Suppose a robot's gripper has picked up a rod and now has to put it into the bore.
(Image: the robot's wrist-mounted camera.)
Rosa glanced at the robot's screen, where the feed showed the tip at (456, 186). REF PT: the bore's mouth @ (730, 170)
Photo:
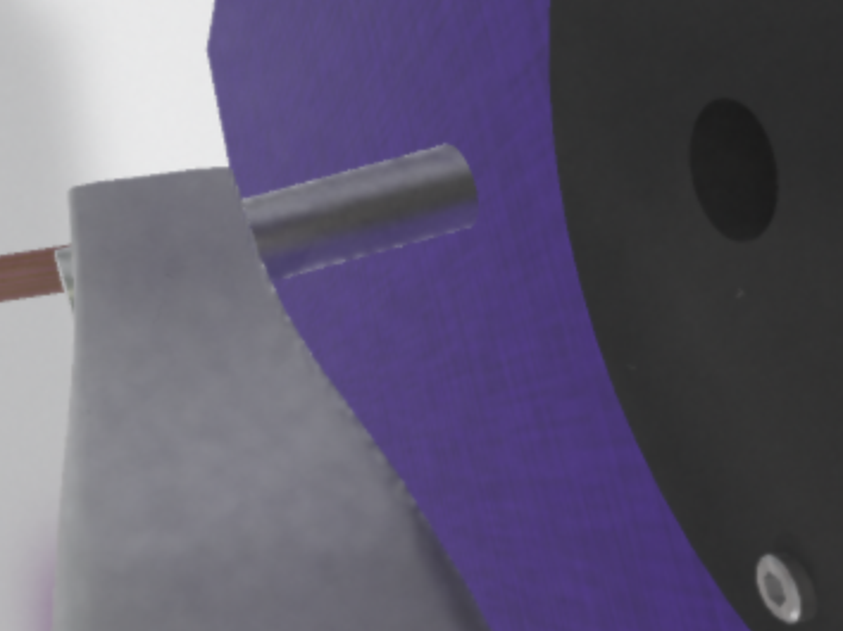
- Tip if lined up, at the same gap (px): (694, 176)
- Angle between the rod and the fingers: 81°
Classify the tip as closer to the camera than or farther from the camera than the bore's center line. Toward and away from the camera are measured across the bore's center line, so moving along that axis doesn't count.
Farther
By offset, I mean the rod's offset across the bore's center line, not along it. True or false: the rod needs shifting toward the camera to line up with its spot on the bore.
True
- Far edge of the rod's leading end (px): (440, 189)
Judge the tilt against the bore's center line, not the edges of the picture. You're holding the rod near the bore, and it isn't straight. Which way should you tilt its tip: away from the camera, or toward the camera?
toward
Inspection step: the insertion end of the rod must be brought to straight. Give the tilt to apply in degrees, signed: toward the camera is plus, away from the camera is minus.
4°
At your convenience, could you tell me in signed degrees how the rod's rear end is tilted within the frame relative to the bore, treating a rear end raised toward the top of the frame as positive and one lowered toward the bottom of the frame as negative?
-6°
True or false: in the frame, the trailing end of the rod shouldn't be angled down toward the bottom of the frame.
True
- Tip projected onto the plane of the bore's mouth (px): (478, 182)
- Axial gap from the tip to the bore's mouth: 2.4 mm
